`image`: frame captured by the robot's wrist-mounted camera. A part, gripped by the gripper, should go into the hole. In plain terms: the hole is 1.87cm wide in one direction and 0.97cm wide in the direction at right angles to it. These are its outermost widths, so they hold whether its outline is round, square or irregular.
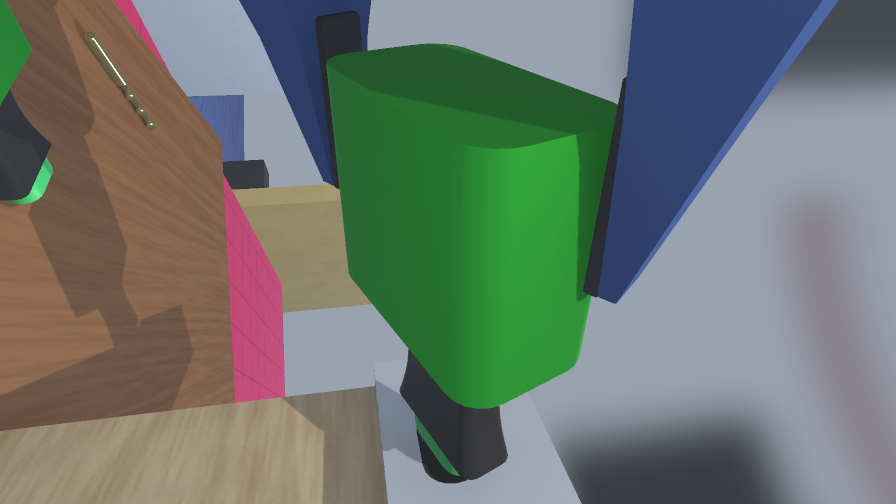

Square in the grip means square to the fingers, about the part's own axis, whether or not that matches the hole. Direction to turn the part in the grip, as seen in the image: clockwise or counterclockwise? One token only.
counterclockwise

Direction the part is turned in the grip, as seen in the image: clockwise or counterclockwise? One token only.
clockwise

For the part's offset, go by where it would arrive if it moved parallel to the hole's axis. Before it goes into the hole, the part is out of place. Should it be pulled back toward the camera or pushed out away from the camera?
Pushed out

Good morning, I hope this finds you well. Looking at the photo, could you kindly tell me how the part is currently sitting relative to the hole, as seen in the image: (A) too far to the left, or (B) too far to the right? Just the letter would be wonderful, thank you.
B

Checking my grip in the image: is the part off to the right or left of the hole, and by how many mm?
Right, 1 mm

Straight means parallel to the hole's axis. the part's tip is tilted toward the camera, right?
no

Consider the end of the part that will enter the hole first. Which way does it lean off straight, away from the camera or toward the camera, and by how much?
Away from the camera, 7°

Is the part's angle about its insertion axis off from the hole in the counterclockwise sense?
Yes.
